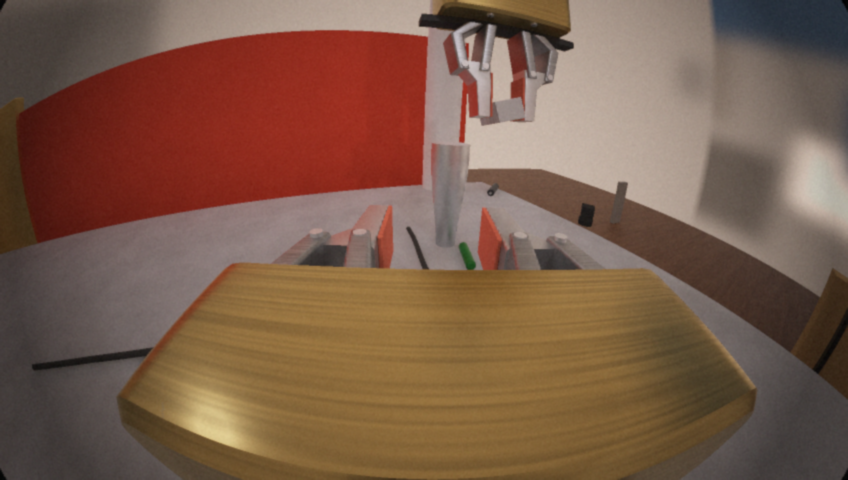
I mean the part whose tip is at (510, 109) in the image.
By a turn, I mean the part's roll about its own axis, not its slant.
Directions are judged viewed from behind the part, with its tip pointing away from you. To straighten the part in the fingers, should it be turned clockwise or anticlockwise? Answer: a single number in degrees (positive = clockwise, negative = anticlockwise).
-16.1
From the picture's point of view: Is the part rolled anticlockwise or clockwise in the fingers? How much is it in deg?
Anticlockwise, 16.1°
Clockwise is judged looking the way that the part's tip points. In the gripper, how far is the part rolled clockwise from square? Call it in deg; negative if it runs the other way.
+16.1
